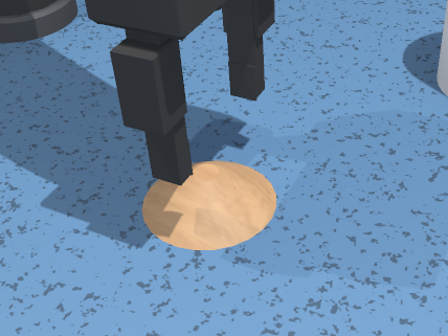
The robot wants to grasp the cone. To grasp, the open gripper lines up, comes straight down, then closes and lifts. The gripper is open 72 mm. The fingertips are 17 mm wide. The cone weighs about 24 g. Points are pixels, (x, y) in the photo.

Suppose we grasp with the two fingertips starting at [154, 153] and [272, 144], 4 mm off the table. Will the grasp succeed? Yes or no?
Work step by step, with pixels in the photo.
Way in: clear.
Between the pads: nothing. They close 3 mm short of it.
Answer: No
